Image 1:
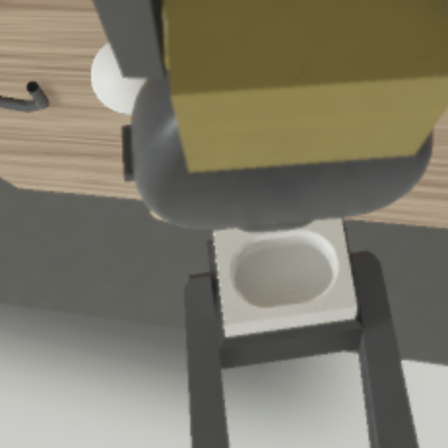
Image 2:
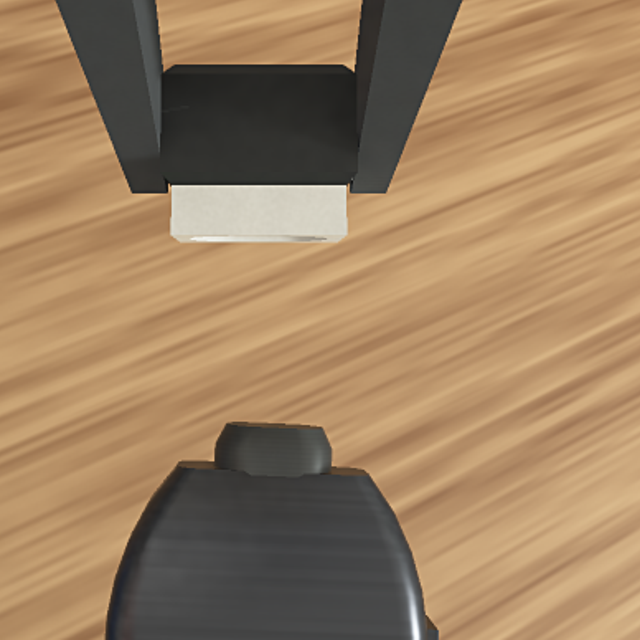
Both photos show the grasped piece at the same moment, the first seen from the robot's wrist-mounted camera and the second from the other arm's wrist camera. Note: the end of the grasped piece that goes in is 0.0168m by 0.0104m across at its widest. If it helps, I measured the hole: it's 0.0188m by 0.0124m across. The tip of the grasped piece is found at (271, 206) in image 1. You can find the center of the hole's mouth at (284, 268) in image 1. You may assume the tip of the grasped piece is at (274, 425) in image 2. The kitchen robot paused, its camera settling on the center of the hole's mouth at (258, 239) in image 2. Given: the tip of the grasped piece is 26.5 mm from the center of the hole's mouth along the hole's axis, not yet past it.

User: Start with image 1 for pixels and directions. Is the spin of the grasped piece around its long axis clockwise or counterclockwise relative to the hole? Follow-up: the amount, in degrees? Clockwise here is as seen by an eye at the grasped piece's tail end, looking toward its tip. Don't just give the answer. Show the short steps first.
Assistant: Across its tip, its midline runs from (230, 209) to (311, 203)
Matched to the hole, that would run from (230, 211) to (311, 201)
So it's rolled about 2° clockwise
Answer: clockwise, 2 degrees
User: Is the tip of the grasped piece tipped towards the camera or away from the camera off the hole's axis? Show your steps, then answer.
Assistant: If it were straight, the grasped piece would be seen about 22° from end-on
It's seen about 21° from end-on
Its tail end leans 22 - 21 = 1° towards the camera, so its tip points away from the camera
Answer: away
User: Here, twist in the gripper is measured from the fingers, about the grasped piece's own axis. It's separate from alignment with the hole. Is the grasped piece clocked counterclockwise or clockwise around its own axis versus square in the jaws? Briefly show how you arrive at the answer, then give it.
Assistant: Across its tip, its midline runs from (230, 209) to (311, 203)
Square in the fingers, that would run from (229, 204) to (312, 208)
So it's rolled about 8° counterclockwise
Answer: counterclockwise
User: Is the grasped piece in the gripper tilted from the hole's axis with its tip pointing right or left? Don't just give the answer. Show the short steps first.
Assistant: Tip at (271, 206)
50 mm back along its center line: (291, 72)
If it were straight, that would be at (271, 61)
The difference has a component of 20.0 px right
At about 7.52 px/mm, that's 20.0 / 7.52 = 2.7 mm
Its tail end leans asin(2.7 / 50) = 3° that way, so its tip points left
Answer: left
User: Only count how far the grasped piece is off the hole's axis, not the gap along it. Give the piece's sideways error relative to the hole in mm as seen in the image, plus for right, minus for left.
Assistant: -2.5 mm
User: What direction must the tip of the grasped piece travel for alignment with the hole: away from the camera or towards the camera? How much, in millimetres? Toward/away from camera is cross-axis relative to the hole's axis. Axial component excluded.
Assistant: towards, 1.2 mm
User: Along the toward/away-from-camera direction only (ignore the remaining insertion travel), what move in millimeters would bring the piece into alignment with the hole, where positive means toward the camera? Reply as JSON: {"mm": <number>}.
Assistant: {"mm": 1.2}
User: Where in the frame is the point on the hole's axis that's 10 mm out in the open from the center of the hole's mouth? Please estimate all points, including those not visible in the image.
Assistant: (284, 248)
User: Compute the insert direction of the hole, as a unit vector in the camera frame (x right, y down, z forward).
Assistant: [-0.02, 0.55, 0.83]
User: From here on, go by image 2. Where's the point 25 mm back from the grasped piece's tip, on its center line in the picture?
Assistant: (266, 611)
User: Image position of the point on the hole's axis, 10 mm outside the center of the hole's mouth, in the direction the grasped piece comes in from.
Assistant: (258, 308)
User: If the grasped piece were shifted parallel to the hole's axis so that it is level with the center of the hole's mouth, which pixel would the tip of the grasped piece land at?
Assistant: (274, 239)
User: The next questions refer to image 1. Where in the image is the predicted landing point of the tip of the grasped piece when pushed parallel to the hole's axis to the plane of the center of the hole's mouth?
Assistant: (270, 262)
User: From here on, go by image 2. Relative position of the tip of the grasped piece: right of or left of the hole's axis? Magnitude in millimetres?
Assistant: right, 2.2 mm
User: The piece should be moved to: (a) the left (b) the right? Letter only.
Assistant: a
